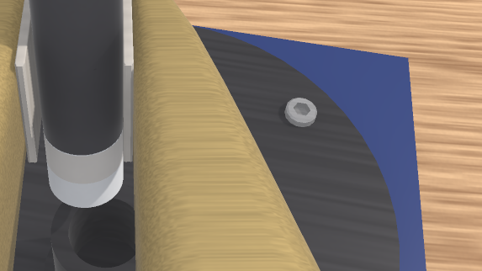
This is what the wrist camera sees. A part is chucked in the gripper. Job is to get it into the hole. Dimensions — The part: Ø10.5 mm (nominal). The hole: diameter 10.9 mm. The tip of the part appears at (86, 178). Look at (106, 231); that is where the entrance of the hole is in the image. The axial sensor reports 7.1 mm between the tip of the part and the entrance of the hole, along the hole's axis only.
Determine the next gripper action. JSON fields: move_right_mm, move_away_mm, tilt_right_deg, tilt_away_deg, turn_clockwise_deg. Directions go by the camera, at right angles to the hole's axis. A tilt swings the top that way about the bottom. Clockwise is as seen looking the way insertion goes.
{"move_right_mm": 2.6, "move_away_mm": -4.7, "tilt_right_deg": 0, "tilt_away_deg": -8, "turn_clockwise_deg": 0}
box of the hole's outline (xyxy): [68, 197, 143, 267]
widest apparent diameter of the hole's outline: 75 px
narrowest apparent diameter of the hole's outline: 70 px
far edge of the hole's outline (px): (104, 197)
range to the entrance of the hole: 10.7 cm
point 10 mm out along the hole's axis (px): (105, 197)
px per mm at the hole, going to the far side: 6.4
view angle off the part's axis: 38.4°
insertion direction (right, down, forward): [-0.01, 0.65, 0.76]
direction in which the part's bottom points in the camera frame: [0.01, 0.75, 0.66]
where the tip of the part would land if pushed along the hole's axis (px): (87, 202)
